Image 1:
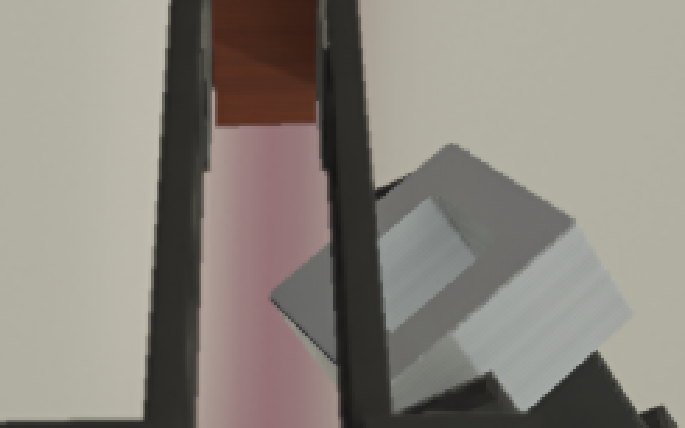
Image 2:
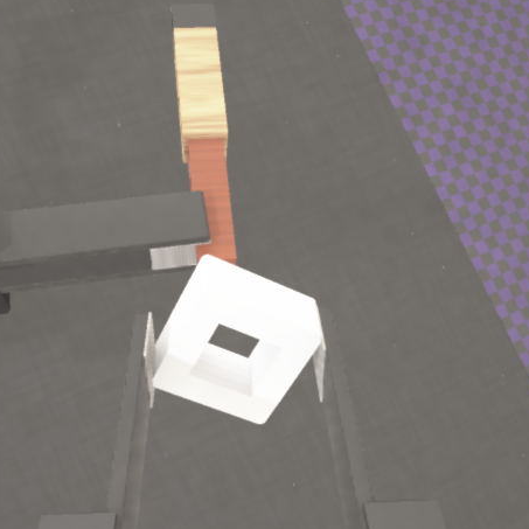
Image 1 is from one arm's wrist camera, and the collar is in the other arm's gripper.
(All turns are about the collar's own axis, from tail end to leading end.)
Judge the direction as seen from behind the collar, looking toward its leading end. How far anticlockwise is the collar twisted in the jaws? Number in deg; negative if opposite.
-28
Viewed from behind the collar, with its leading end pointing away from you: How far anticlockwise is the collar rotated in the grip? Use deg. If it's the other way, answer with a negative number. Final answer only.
-28
